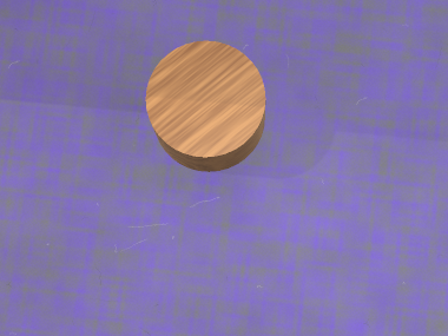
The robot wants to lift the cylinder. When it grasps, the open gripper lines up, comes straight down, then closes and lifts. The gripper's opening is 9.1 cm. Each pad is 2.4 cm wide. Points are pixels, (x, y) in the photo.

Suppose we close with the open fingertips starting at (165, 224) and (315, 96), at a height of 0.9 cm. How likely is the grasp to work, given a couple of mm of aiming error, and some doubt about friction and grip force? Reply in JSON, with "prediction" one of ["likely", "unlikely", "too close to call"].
{"prediction": "unlikely"}
